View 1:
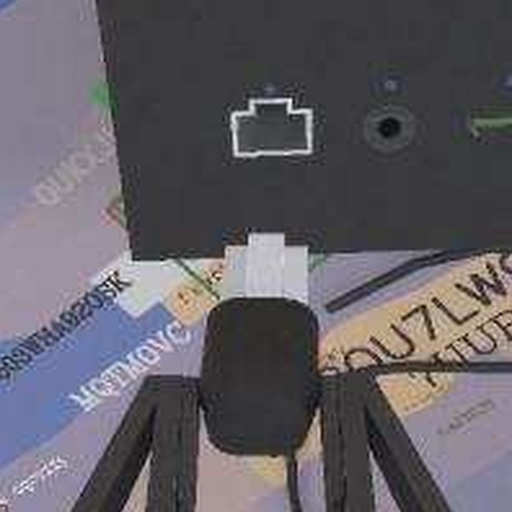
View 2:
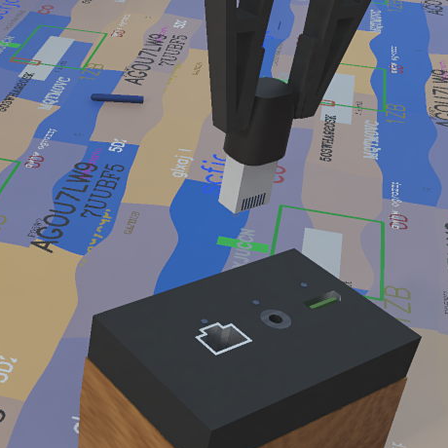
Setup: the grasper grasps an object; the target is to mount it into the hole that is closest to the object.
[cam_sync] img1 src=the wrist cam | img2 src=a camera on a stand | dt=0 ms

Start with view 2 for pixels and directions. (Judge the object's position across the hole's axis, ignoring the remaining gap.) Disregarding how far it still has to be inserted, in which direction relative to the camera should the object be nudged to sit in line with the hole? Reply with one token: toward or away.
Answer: toward
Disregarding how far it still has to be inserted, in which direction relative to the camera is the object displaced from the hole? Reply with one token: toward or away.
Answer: away
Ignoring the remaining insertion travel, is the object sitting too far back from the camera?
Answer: Yes.
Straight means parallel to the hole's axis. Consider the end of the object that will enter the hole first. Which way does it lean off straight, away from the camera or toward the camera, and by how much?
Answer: Away from the camera, 3°
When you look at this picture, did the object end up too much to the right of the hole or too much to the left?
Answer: left
